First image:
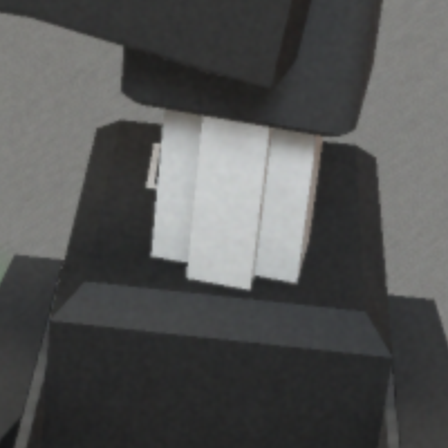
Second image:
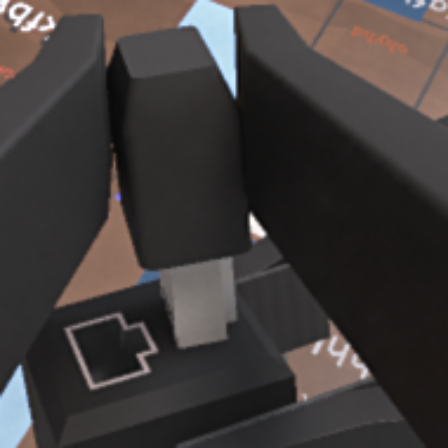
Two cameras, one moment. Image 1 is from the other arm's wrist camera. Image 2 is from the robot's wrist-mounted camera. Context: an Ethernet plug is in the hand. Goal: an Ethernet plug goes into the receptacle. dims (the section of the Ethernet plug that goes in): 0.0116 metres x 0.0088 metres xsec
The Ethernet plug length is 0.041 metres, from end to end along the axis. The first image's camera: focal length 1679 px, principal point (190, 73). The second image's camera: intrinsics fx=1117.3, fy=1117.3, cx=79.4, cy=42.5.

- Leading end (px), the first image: (231, 250)
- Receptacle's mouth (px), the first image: (225, 173)
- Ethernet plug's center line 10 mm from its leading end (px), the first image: (243, 140)
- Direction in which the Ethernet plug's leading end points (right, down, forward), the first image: [-0.09, 0.90, 0.43]
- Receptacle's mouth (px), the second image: (106, 349)
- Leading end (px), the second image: (193, 318)
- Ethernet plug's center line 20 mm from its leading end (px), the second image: (180, 195)
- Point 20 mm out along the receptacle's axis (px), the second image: (87, 225)
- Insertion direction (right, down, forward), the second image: [0.13, 0.90, 0.42]
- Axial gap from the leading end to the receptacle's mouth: 0.1 mm
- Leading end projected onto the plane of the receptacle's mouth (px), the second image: (193, 318)
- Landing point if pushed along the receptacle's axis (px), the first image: (230, 252)
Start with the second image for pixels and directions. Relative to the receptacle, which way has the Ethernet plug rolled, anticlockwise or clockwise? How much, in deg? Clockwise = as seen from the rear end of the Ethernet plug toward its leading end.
8.4° clockwise
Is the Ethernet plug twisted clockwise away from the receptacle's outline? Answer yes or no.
Yes
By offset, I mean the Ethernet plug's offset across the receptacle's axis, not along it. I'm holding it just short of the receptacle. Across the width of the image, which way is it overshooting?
To the right.
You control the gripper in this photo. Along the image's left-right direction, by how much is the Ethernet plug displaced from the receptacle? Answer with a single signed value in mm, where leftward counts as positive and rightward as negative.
-12.4 mm
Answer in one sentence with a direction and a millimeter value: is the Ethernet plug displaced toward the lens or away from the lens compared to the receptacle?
It is displaced 4.1 mm away from the lens.
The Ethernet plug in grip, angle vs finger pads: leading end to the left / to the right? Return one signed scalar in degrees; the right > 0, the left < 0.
2.7
